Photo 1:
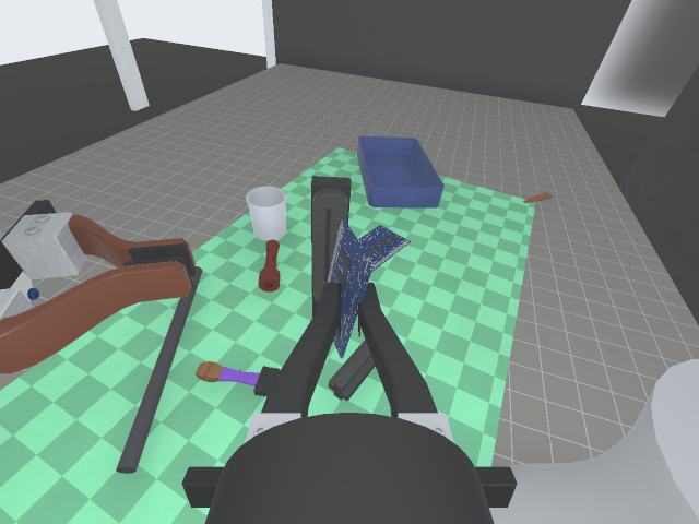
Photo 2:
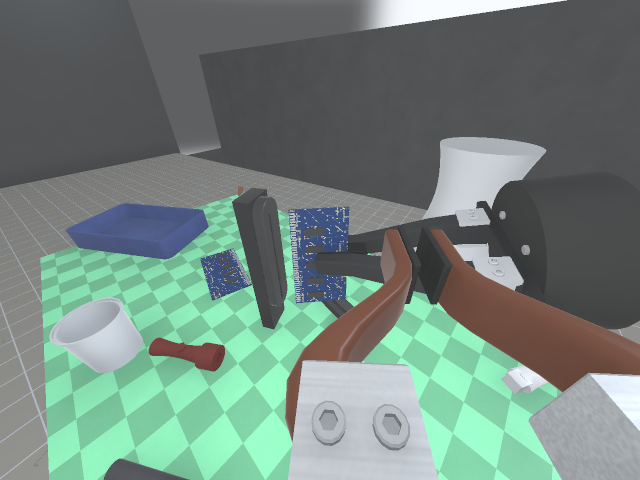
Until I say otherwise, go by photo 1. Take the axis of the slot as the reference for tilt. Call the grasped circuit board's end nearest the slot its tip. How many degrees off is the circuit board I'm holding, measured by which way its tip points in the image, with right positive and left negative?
-21.6°

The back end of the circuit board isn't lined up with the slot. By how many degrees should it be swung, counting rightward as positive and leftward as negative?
-21.6°

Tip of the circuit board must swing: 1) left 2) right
2

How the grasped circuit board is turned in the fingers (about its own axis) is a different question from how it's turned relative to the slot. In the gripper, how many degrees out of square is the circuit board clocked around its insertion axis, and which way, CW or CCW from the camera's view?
12.9° CW

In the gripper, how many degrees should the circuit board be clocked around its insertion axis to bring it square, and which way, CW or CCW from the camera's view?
12.9° CCW

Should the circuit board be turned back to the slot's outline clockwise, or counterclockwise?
counterclockwise

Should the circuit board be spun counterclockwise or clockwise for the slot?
Counterclockwise

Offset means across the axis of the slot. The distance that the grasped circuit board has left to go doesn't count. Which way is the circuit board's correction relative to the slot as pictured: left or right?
Left
